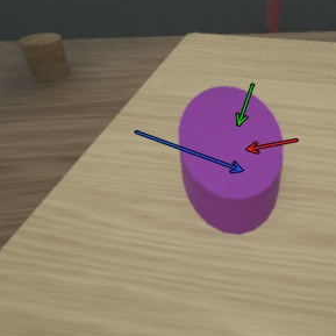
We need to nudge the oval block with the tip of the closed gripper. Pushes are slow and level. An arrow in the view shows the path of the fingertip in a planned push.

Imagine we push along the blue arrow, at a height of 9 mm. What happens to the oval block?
It slides, and turns counterclockwise by about 30° (seen from above).
